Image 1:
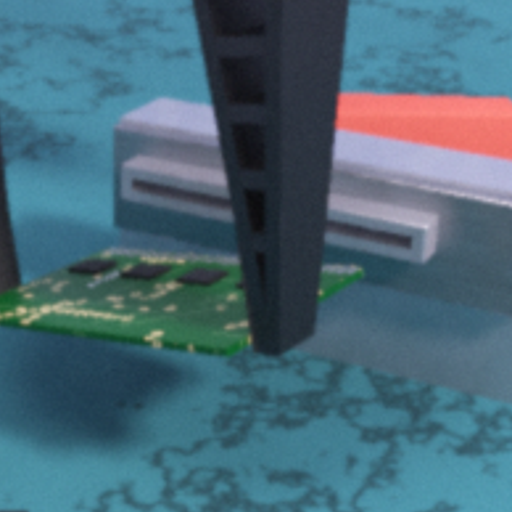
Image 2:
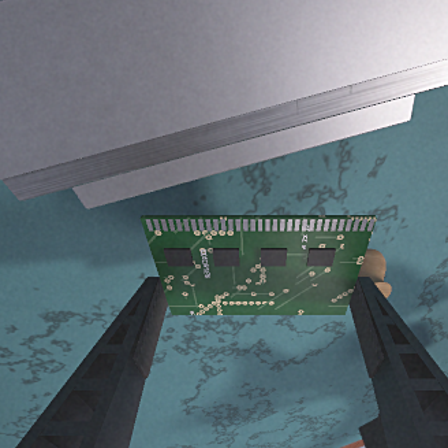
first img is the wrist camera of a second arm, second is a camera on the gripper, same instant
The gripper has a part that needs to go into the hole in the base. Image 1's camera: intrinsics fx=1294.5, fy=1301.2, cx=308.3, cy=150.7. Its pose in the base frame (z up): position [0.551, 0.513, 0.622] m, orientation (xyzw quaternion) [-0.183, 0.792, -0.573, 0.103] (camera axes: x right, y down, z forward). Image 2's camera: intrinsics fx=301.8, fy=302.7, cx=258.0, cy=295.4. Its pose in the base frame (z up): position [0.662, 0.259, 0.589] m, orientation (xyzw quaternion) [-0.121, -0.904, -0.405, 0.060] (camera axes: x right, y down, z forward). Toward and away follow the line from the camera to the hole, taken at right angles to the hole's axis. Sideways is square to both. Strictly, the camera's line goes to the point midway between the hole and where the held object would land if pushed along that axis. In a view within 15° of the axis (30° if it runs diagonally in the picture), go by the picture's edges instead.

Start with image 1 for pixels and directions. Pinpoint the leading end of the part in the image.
(227, 260)
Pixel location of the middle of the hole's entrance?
(265, 212)
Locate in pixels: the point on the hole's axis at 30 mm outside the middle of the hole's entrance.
(194, 264)
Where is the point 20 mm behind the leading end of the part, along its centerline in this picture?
(160, 293)
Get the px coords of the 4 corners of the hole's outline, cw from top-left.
(131, 178), (412, 236), (411, 249), (131, 190)
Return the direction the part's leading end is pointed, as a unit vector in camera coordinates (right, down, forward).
[0.56, -0.24, 0.79]
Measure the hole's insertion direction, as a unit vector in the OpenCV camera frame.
[0.41, -0.28, 0.87]
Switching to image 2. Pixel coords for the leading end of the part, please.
(258, 216)
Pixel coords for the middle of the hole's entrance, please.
(246, 157)
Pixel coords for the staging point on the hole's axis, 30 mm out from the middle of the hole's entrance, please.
(266, 259)
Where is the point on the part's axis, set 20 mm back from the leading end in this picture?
(258, 271)
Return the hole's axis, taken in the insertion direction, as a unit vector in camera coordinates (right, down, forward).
[-0.17, -0.64, -0.75]
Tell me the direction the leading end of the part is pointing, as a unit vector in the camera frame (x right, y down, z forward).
[0.00, -0.68, -0.73]
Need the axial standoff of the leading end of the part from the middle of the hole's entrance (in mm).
17.6
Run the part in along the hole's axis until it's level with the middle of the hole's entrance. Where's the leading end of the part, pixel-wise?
(245, 149)
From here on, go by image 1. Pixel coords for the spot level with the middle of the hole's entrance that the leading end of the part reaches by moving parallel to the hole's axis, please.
(266, 230)
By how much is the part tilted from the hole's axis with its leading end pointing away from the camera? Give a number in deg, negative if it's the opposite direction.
-7
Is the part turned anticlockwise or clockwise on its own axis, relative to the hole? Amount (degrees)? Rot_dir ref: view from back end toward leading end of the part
12 degrees anticlockwise
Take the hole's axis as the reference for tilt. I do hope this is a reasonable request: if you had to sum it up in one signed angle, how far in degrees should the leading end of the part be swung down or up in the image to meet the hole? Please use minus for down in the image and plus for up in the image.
+7°
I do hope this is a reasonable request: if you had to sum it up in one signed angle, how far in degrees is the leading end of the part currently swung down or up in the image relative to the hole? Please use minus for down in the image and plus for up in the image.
-7°
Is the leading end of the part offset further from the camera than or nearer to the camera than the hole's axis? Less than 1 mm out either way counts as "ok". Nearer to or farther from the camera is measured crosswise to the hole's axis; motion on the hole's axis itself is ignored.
further
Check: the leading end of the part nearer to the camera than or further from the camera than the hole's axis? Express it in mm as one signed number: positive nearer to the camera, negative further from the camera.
-2.3
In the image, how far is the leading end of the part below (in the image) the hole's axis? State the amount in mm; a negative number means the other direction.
+3.1
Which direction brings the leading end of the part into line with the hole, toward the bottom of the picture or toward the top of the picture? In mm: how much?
3.1 mm up
